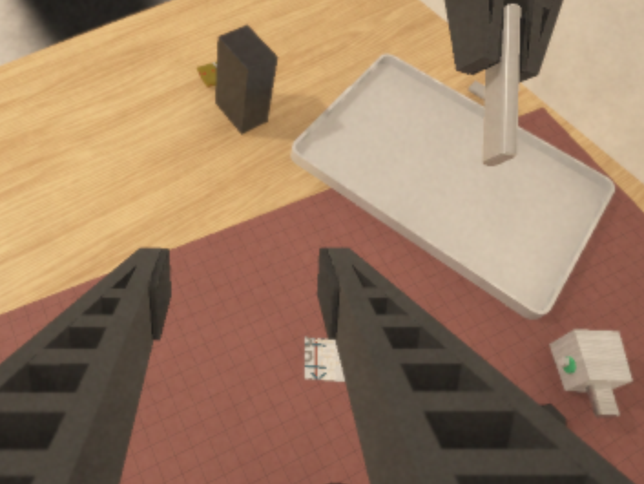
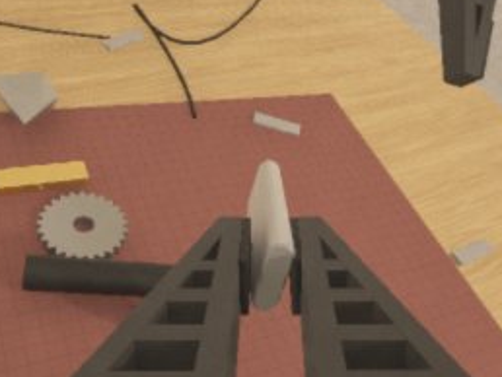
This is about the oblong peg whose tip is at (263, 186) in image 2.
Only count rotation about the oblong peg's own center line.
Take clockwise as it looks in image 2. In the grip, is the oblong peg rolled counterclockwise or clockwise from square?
clockwise
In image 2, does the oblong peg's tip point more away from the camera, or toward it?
away
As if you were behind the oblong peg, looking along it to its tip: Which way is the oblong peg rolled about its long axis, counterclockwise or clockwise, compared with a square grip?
clockwise
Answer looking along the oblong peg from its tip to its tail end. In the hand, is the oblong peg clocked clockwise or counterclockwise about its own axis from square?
counterclockwise
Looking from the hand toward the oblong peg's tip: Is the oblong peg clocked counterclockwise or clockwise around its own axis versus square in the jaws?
clockwise
